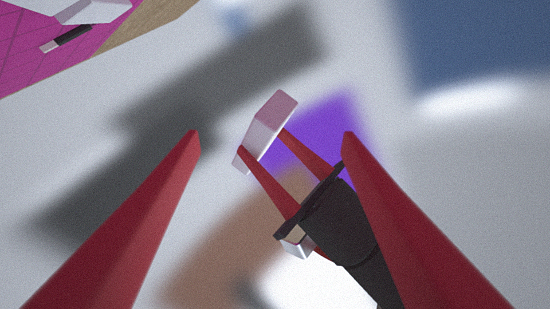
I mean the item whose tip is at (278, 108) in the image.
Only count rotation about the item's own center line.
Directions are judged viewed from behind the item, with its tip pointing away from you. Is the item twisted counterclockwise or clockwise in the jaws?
clockwise
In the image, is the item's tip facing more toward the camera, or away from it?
toward
